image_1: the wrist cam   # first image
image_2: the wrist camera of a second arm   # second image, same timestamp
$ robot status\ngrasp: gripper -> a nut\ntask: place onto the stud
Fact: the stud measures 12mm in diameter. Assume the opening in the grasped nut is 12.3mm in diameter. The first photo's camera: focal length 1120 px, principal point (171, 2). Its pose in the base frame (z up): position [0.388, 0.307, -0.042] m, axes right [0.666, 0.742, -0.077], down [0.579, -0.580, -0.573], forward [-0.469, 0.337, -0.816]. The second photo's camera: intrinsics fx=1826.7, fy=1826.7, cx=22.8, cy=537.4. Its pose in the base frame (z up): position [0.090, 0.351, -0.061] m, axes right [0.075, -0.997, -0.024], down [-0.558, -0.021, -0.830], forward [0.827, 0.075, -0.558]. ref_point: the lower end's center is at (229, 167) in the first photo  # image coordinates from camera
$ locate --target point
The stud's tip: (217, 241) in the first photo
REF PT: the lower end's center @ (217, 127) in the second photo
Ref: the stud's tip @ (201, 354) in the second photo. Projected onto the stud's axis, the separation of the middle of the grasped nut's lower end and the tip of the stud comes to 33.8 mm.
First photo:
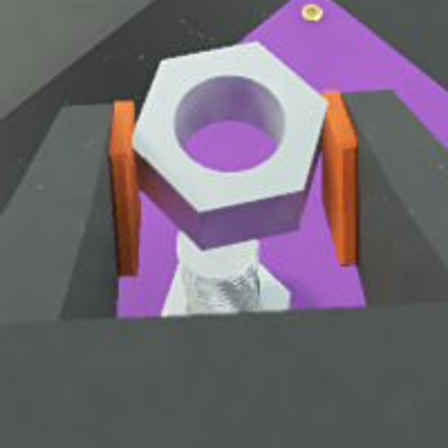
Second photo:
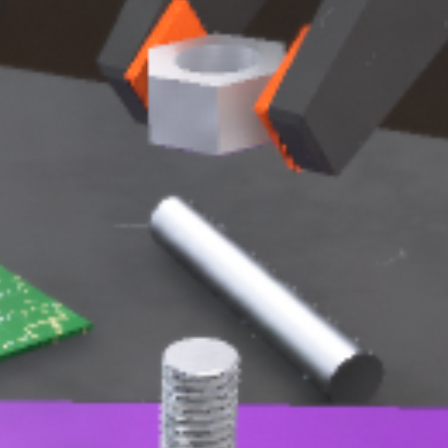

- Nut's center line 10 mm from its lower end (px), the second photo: (216, 60)
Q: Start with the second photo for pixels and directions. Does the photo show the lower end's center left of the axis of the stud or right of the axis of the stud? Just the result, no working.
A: Right
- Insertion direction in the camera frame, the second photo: [0.02, 0.83, 0.56]
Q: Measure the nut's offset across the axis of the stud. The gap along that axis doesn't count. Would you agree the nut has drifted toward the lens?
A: No
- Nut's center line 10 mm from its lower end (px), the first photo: (229, 123)
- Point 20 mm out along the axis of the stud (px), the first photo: (210, 180)
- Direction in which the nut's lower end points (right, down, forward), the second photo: [0.07, 0.83, 0.55]
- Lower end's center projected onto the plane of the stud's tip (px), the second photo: (209, 337)
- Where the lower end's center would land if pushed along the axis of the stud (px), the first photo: (238, 275)
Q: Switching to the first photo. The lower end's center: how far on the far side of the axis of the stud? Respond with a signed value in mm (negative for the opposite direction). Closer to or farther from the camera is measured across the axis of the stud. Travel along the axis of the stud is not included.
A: -5.3
